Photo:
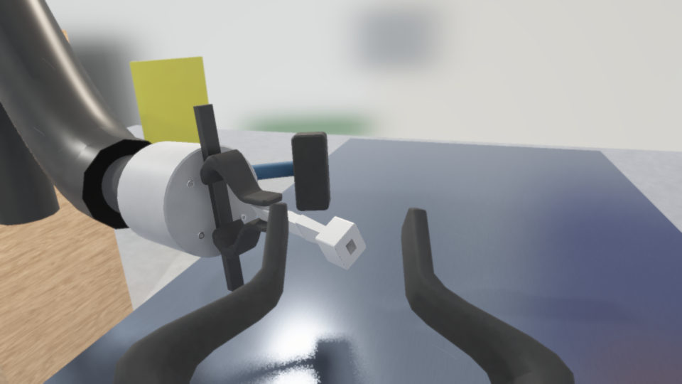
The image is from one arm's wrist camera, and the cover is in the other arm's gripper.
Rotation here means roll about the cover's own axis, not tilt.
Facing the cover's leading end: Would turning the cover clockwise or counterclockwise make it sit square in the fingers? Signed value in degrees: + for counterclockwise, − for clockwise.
-26
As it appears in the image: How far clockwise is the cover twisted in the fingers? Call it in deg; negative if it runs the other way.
-26
